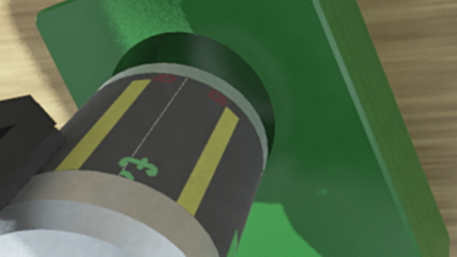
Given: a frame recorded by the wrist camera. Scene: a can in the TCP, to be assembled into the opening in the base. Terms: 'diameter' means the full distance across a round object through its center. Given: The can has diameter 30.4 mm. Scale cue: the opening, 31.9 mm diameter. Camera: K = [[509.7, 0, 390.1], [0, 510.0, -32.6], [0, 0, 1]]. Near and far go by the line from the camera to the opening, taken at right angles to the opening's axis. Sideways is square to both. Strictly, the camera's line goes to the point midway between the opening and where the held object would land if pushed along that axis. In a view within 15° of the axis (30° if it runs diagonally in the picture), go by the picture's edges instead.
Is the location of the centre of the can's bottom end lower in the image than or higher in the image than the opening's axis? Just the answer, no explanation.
lower

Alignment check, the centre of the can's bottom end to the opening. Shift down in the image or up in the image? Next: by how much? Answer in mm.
1 mm up

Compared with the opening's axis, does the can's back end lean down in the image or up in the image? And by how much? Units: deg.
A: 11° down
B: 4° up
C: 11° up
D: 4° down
A

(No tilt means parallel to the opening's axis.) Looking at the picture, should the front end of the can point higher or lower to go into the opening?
lower

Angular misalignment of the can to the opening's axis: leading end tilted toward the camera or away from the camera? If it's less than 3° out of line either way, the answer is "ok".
ok
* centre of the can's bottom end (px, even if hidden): [181, 134]
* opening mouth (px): [189, 116]
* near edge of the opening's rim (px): [246, 61]
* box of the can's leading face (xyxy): [104, 67, 258, 195]
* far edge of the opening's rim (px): [137, 166]
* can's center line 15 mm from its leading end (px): [140, 202]
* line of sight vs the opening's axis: 41°
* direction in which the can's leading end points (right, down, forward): [0.01, -0.34, 0.94]
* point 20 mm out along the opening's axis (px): [115, 186]
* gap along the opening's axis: 4 mm
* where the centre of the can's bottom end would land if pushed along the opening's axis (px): [193, 122]
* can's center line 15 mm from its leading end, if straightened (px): [124, 190]
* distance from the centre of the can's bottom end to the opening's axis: 1 mm
